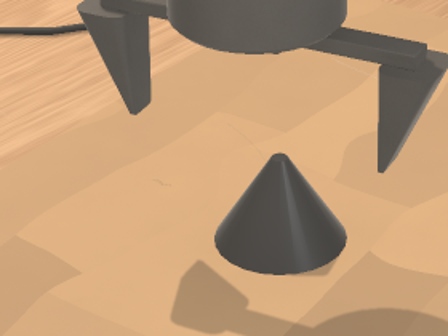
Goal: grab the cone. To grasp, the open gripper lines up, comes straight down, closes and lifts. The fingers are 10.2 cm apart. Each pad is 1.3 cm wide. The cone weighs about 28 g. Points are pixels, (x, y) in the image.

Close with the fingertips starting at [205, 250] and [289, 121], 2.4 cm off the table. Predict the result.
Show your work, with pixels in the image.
Way in: clear.
The fingers overlap it by 0.9 cm from their tips.
They meet a corner or a slope.
That's too steep for friction to hold.
Answer: It slips out of the fingers as they lift.
